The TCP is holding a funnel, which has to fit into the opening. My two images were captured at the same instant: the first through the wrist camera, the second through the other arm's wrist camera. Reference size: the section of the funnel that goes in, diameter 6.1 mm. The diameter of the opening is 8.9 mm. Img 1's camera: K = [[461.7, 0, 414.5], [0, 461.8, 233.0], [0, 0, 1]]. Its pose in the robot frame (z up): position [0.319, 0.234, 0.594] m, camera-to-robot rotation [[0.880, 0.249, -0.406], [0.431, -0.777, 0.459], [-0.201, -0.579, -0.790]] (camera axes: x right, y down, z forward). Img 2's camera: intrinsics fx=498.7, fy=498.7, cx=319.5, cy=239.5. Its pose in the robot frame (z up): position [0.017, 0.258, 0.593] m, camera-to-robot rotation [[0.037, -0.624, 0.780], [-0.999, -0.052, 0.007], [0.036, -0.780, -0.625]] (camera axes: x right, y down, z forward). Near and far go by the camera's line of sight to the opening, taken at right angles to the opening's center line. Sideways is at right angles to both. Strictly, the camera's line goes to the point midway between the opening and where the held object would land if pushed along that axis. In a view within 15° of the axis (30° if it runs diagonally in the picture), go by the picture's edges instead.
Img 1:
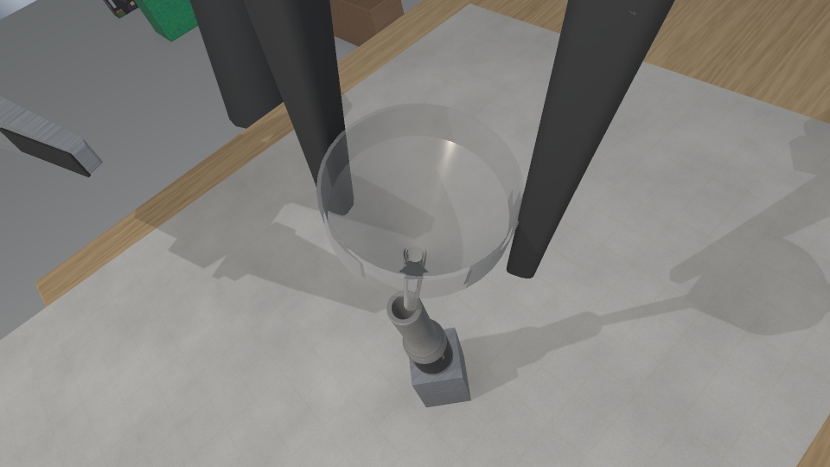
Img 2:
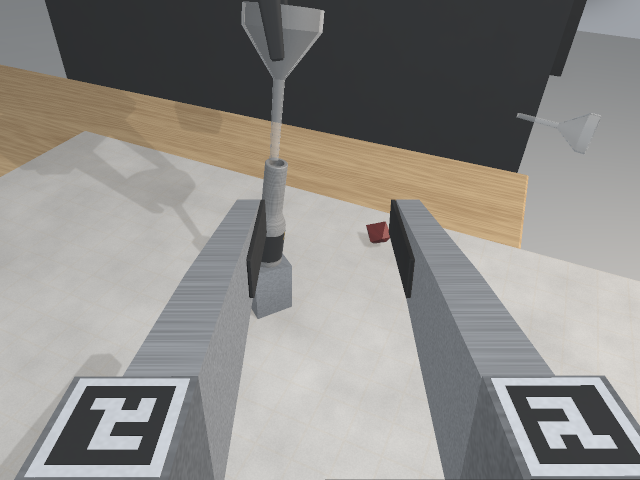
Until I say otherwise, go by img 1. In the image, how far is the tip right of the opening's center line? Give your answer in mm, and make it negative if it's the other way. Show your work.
Tip at [410, 304], opening at [403, 307]
Gap along the axis ≈ 0.7 mm
Pushed straight in, it lands at [411, 304]
Its miss has a component of 7.5 px right
Scale that way ≈ 2.9 px/mm
Offset = 7.5 / 2.9 = 2.6 mm
=> 2.6
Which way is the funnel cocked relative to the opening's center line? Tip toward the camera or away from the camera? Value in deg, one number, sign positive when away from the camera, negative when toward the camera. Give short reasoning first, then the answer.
Tip at [410, 304]
50 mm back along its center line: [416, 242]
If it were straight, that would be at [371, 235]
The difference has a component of 25.6 px toward the camera
At about 3.41 px/mm, that's 25.6 / 3.41 = 7.5 mm
Its rear end leans asin(7.5 / 50) = 9° that way, so its tip points away from the camera
=> 9
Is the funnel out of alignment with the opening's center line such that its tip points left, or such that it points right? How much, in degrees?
10° left
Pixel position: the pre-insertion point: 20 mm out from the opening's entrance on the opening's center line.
[390, 285]
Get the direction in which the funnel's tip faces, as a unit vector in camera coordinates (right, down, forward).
[-0.03, 0.44, 0.90]
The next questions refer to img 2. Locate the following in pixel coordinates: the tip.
[274, 159]
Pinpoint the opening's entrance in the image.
[276, 162]
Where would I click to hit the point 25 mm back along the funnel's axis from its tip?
[276, 113]
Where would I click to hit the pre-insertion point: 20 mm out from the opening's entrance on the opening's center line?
[280, 128]
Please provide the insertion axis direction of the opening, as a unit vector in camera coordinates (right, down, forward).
[-0.14, 0.81, 0.57]
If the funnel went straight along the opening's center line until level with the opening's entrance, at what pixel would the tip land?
[273, 160]
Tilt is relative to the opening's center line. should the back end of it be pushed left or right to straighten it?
right
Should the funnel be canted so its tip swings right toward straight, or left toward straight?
Left
